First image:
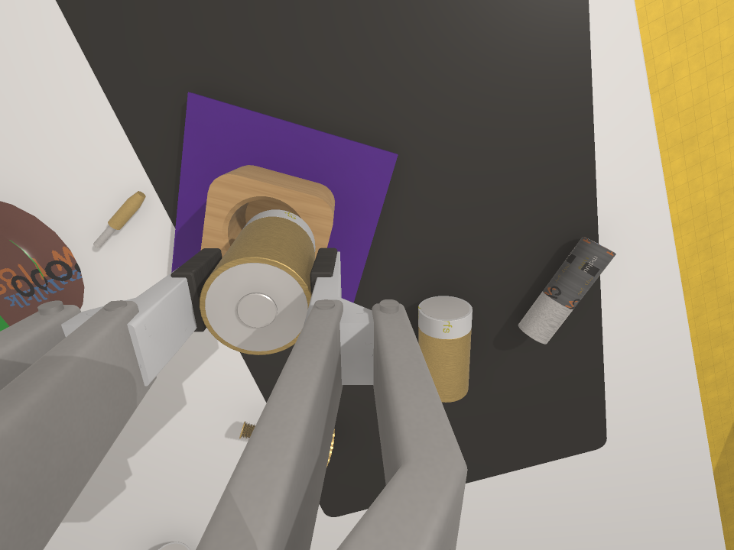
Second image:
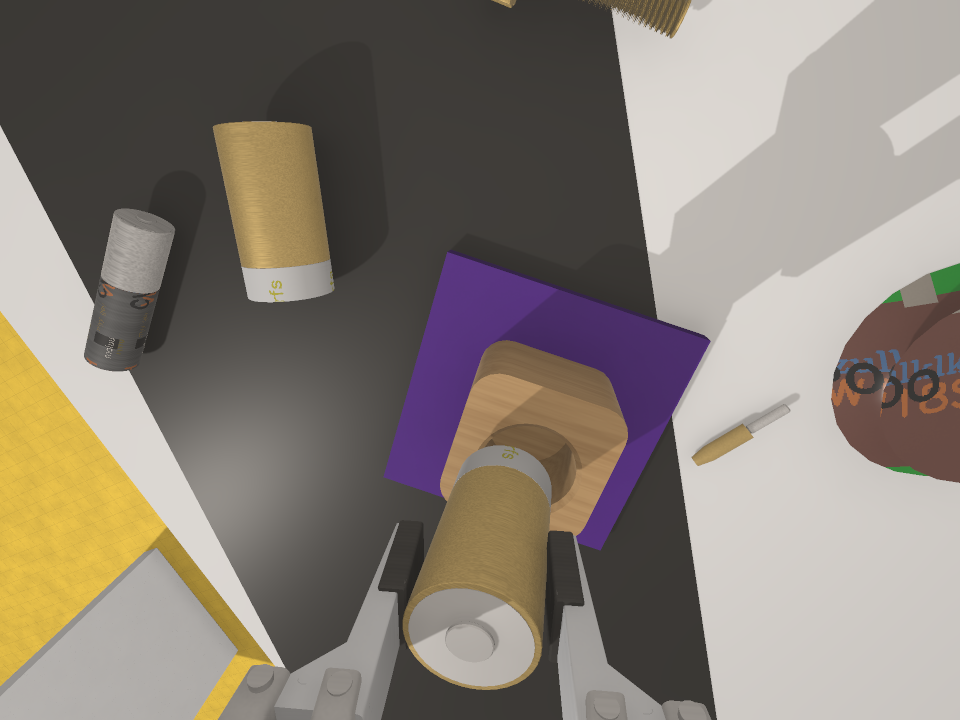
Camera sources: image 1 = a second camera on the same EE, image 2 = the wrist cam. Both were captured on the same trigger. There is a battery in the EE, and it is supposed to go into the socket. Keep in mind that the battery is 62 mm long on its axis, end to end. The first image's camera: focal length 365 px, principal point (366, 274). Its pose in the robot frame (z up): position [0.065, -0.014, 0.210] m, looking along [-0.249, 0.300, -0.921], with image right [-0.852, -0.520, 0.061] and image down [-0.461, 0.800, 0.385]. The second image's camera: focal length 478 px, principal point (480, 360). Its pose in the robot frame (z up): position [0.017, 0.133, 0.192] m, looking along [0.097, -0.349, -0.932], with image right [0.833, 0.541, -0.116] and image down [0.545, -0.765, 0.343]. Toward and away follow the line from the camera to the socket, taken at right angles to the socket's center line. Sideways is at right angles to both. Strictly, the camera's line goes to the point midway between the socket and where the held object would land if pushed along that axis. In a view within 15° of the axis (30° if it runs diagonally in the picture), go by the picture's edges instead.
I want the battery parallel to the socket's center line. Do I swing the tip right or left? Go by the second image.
Left

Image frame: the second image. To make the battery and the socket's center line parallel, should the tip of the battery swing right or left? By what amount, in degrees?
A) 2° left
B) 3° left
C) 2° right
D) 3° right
B

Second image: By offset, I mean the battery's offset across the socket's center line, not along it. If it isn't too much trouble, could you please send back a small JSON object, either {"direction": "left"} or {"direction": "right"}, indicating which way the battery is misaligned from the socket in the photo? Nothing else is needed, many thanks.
{"direction": "left"}

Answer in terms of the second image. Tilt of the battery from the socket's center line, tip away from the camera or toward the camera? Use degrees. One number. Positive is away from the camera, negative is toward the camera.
0

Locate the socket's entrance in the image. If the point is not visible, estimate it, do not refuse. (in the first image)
(265, 238)

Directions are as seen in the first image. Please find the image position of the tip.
(278, 245)

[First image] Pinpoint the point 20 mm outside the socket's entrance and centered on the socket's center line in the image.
(256, 252)

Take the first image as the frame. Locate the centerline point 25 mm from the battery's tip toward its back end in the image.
(271, 265)

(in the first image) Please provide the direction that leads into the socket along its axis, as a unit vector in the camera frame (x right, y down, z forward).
[-0.06, -0.38, 0.92]

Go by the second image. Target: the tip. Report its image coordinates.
(504, 486)

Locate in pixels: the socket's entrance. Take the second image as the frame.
(527, 472)

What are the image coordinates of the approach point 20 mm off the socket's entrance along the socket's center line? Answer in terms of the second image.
(525, 506)

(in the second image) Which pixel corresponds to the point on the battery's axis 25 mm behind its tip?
(493, 534)

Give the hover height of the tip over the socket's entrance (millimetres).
10.6 mm

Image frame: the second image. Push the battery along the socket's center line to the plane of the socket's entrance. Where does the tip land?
(506, 469)

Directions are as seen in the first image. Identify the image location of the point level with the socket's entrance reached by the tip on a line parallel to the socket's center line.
(282, 238)

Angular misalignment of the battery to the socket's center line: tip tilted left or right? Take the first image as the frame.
Left
